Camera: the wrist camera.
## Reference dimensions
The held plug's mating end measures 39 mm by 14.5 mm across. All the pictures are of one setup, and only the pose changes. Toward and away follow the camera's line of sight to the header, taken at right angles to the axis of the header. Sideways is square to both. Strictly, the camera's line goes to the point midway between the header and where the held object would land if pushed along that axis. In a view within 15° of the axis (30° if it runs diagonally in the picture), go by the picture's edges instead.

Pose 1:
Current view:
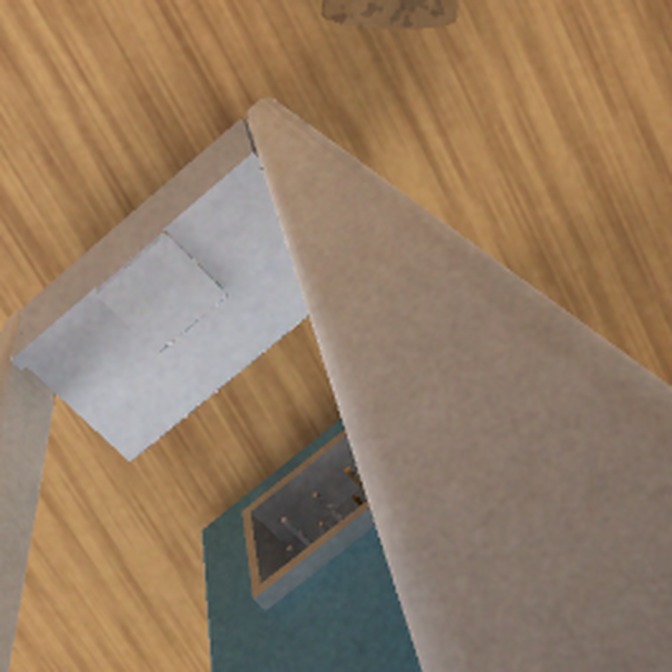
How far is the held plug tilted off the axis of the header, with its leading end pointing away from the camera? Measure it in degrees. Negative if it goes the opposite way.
0
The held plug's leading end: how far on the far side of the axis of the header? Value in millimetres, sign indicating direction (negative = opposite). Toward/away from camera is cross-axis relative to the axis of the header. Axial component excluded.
0
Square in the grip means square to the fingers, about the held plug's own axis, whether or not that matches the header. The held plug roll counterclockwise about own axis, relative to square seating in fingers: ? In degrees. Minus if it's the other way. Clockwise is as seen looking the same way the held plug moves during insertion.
0
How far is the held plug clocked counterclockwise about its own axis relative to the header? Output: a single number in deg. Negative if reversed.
0
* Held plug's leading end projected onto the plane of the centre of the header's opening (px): (359, 463)

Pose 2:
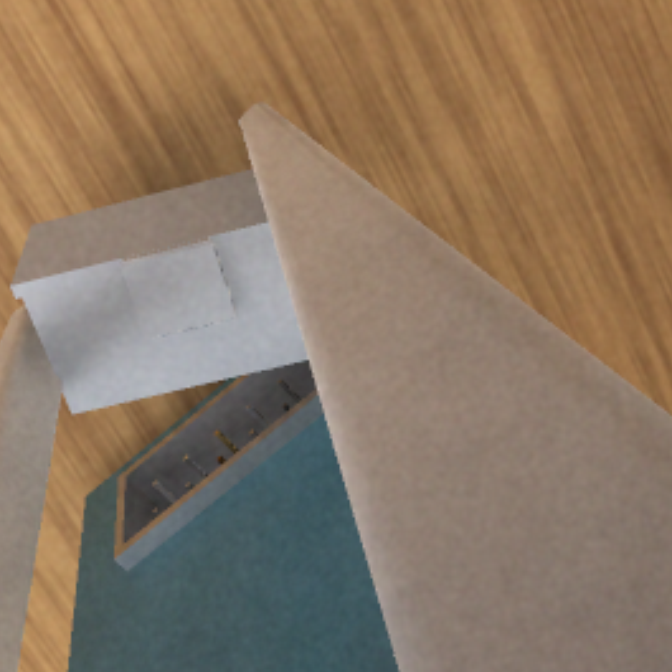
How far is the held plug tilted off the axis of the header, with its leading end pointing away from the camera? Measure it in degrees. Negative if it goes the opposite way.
15
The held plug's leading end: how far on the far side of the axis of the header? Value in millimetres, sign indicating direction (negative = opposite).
-2
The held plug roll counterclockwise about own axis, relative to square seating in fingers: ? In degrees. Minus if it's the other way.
-8
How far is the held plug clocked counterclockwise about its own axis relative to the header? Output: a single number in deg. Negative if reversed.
-7
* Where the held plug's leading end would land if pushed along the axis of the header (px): (263, 396)

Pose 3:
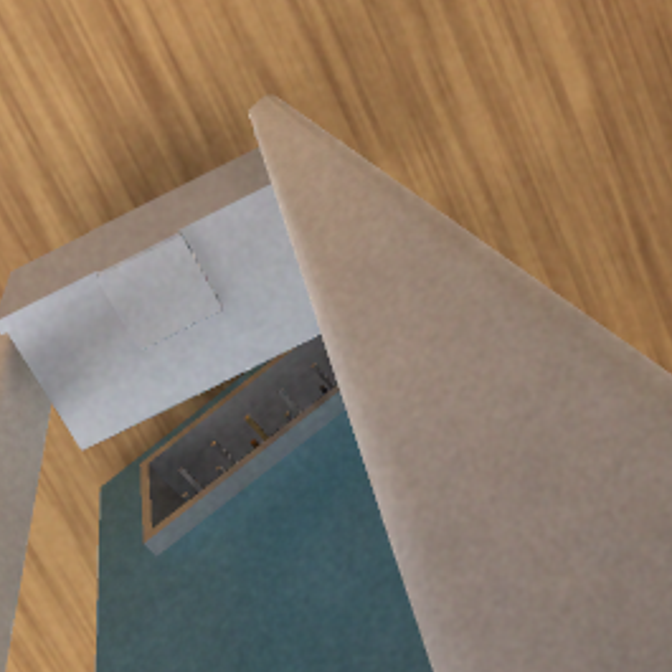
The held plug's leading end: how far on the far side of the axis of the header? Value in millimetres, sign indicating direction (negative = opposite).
0
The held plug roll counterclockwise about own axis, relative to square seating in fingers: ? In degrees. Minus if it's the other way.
0
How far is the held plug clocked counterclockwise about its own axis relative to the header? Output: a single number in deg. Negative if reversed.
-3
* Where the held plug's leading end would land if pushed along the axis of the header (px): (260, 408)

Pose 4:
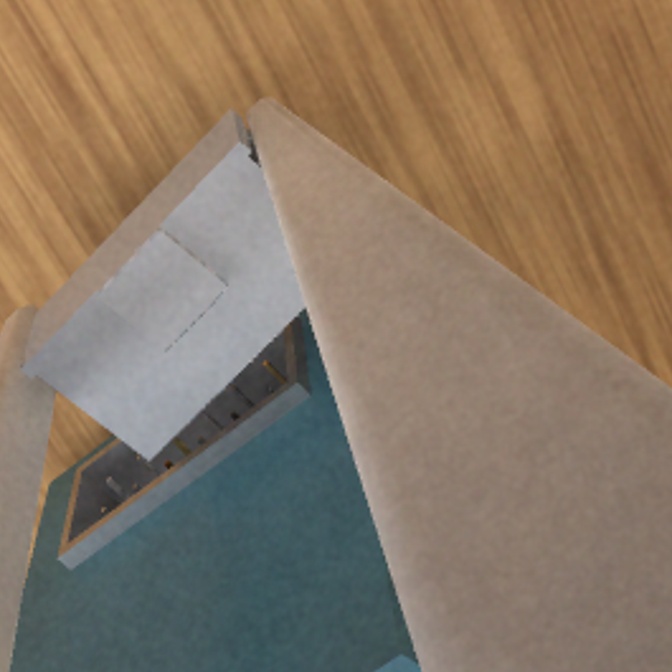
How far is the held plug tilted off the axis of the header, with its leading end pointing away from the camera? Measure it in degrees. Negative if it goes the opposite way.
-2
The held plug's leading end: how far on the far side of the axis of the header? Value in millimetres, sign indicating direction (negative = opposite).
-7
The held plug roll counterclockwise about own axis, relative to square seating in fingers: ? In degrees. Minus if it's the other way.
0
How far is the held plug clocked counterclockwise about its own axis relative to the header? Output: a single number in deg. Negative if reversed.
5
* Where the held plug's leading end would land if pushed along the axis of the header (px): (271, 356)

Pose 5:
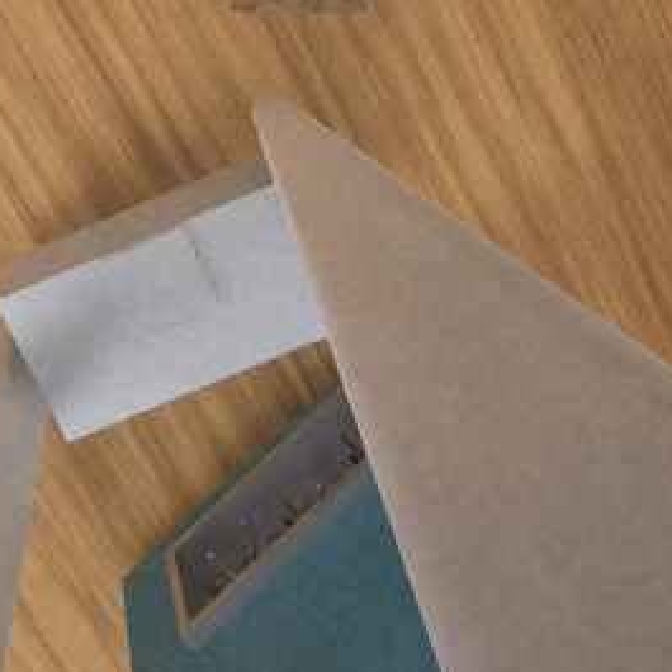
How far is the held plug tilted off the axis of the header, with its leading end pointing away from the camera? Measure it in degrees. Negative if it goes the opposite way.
3
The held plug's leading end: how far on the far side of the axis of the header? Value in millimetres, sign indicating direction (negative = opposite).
5
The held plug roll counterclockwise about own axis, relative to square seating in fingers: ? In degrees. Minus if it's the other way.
1
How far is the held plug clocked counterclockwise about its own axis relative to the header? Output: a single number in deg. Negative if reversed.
-8
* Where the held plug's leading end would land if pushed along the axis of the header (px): (295, 446)

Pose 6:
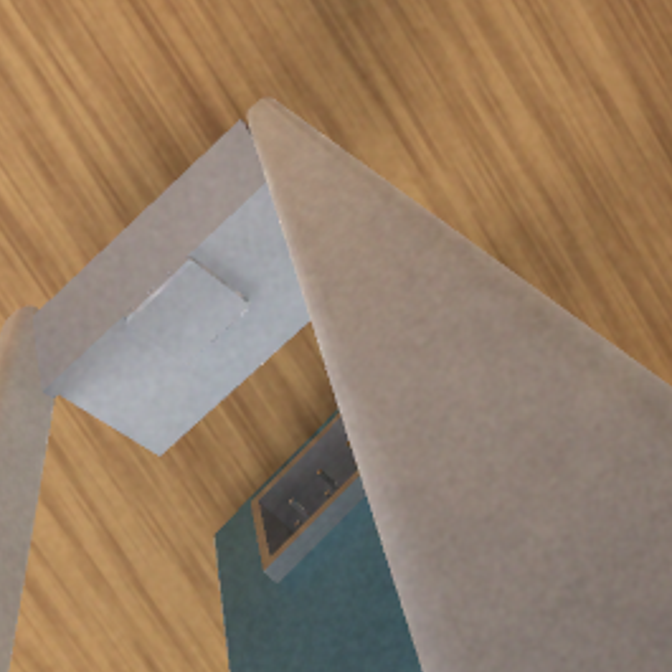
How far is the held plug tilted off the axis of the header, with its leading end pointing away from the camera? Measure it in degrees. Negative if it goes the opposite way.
21
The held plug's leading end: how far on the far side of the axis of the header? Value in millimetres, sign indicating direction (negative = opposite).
0
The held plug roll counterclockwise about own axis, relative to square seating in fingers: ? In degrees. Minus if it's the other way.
1
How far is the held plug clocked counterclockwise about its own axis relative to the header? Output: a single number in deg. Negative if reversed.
-6
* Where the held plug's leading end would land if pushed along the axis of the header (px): (359, 431)

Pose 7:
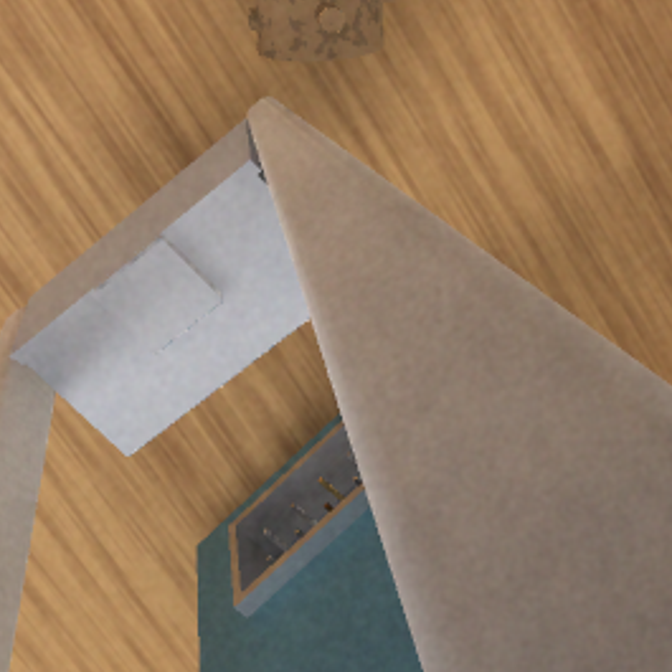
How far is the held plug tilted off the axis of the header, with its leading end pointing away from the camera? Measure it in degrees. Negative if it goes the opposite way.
4
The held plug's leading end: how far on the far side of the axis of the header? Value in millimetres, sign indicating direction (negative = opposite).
-9
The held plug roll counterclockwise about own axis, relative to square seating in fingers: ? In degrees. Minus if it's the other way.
-4
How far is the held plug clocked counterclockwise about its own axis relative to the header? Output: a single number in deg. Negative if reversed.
-4
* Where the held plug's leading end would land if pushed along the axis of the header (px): (379, 465)

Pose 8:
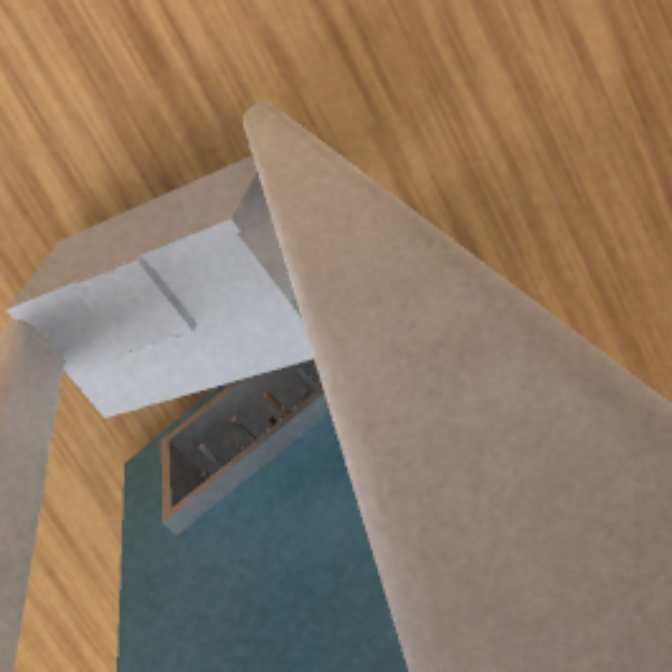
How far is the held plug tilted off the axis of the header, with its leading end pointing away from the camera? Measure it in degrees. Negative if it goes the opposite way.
1
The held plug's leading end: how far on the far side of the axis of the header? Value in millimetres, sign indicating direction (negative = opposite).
2
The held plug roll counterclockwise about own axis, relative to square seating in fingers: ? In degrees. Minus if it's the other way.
-29
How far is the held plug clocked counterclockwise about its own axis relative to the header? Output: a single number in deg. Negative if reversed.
-29
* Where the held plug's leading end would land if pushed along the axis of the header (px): (265, 389)
